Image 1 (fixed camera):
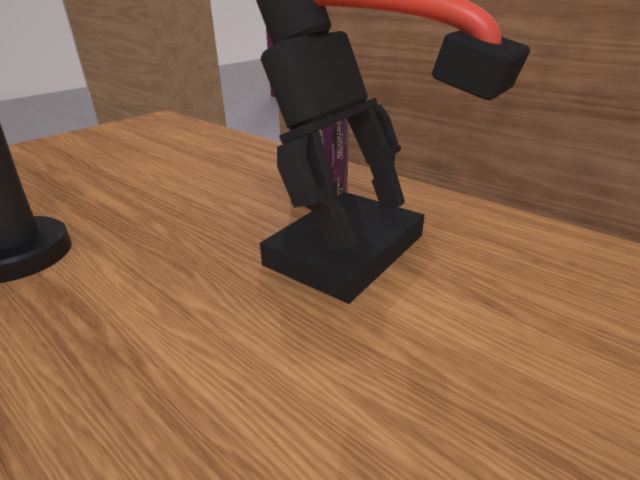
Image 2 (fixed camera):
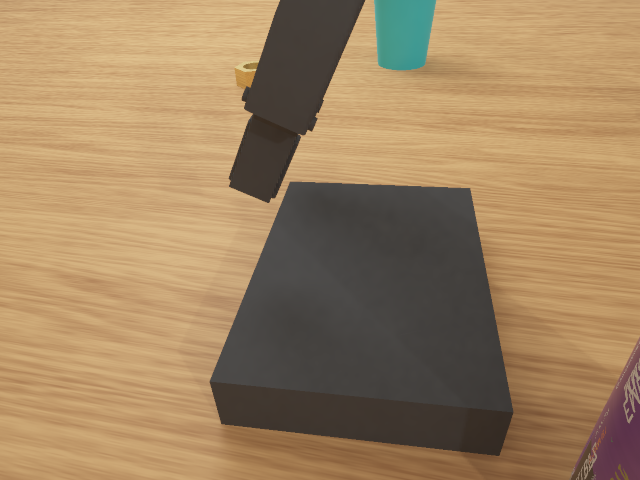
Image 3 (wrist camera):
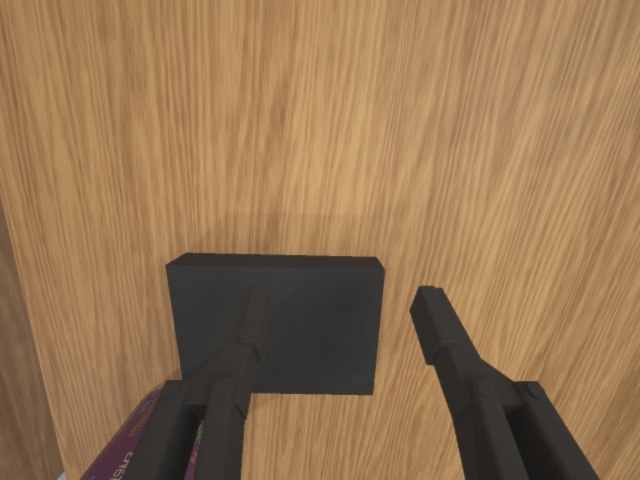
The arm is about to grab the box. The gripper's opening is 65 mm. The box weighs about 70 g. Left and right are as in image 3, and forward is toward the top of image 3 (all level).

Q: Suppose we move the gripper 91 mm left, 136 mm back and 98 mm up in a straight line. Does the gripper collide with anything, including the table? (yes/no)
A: no
